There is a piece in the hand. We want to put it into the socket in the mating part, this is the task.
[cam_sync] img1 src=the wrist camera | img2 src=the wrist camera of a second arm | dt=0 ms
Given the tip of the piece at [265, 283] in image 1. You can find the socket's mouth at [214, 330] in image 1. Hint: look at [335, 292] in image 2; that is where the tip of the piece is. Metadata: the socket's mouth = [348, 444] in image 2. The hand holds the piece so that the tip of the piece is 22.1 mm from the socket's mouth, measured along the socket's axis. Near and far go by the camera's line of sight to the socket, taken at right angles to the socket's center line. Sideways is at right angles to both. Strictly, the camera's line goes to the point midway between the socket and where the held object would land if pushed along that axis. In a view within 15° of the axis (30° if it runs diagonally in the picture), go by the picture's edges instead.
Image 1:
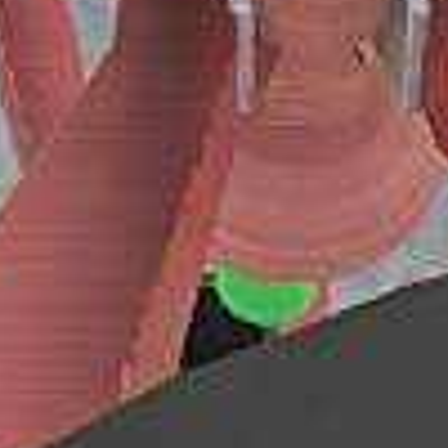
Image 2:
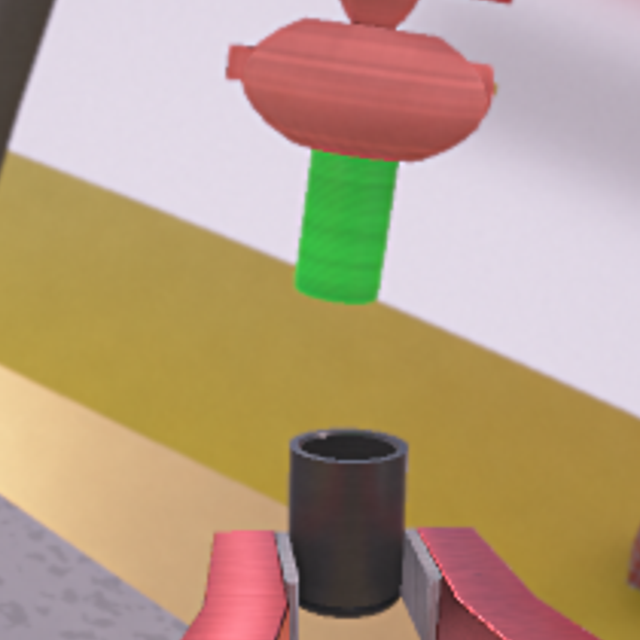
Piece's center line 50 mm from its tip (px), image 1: [308, 29]
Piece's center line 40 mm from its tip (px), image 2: [373, 19]
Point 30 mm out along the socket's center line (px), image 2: [352, 242]
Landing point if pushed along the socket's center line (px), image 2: [332, 438]
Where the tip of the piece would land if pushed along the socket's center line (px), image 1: [230, 352]

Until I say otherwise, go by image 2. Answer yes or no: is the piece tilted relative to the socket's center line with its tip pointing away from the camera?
Yes

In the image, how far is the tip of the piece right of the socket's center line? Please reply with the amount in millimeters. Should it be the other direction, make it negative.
-2

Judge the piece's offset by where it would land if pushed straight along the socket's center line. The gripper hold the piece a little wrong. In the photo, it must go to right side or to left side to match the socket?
Right side

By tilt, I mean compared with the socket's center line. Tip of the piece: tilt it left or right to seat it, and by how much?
Right by 7°

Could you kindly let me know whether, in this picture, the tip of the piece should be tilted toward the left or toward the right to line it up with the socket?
The tip should be tilted toward the right.

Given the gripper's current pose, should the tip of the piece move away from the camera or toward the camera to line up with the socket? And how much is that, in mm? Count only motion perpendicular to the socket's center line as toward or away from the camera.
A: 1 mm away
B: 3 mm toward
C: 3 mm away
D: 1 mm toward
B

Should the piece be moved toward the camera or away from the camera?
toward the camera

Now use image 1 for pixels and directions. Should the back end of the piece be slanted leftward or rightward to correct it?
It should be slanted rightward.

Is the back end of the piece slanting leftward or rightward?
It slants leftward.
